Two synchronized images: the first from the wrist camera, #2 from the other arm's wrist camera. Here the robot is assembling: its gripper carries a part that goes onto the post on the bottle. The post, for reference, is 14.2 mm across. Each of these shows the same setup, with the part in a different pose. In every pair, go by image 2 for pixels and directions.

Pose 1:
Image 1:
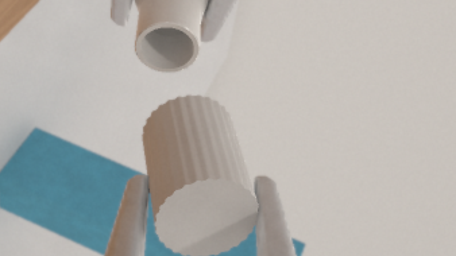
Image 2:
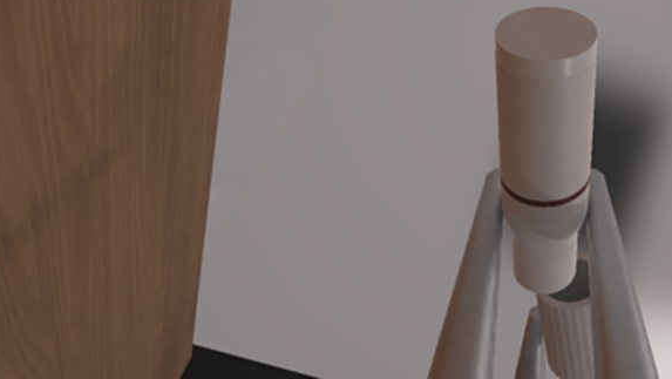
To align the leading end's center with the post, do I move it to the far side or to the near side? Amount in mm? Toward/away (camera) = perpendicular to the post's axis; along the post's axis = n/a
near side, 8.8 mm

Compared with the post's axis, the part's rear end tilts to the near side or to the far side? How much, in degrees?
near side, 9 deg
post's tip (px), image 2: [544, 267]

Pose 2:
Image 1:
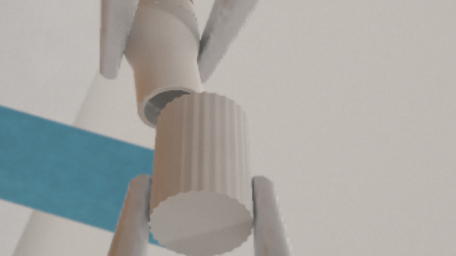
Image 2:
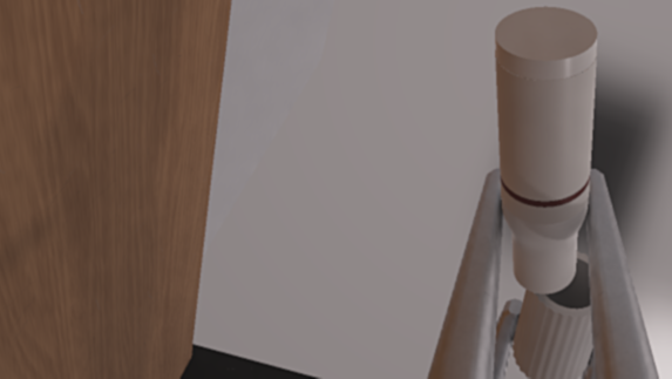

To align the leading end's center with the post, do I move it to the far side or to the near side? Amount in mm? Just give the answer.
far side, 0.1 mm

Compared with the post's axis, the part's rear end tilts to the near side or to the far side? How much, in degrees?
near side, 3 deg
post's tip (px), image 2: [544, 267]

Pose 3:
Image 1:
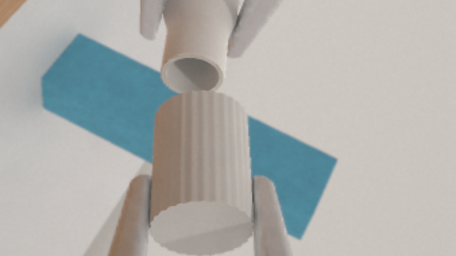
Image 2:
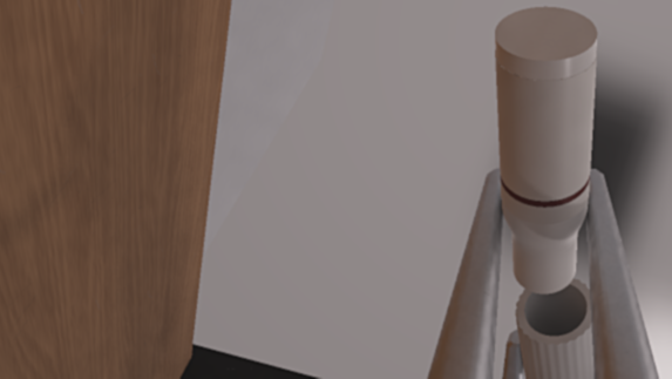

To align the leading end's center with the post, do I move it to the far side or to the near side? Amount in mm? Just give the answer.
far side, 1.3 mm

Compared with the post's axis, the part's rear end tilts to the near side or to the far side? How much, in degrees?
near side, 1 deg
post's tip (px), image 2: [544, 267]

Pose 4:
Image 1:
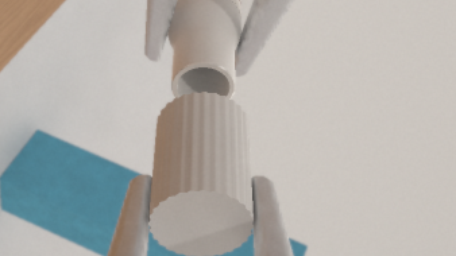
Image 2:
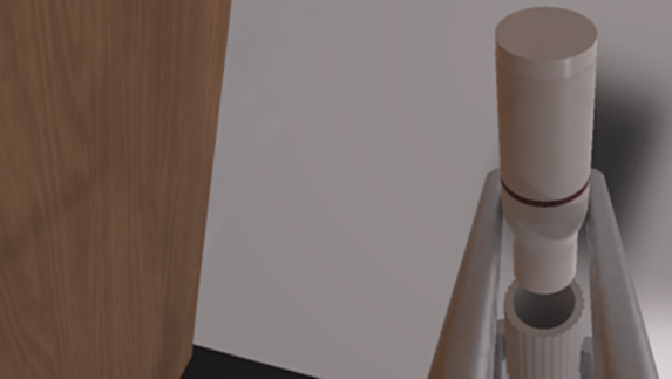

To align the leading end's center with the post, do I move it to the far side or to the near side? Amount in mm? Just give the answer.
0.0 mm

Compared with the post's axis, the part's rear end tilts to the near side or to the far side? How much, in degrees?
0 deg
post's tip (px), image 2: [544, 267]

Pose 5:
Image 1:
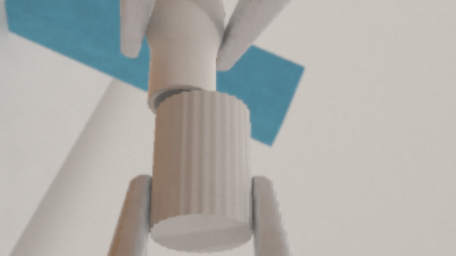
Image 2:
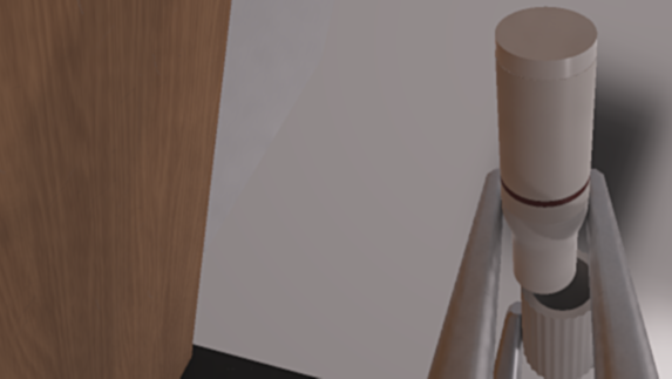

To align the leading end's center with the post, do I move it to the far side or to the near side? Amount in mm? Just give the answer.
far side, 1.5 mm

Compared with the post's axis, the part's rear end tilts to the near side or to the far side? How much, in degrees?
far side, 2 deg
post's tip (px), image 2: [544, 267]

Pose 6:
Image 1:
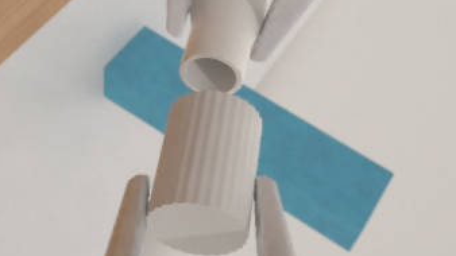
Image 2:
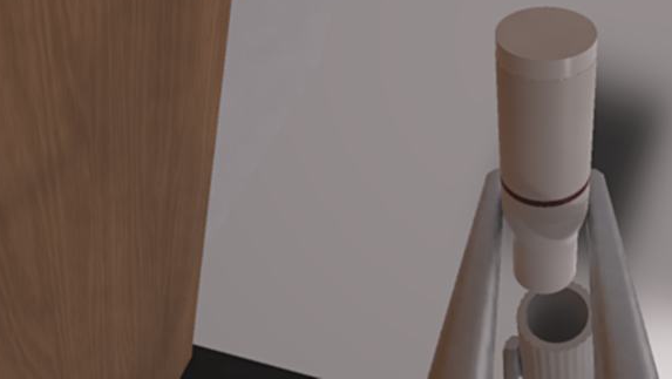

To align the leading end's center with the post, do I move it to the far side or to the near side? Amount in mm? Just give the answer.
far side, 2.5 mm

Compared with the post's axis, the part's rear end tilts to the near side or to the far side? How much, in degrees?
far side, 1 deg
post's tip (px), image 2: [544, 267]
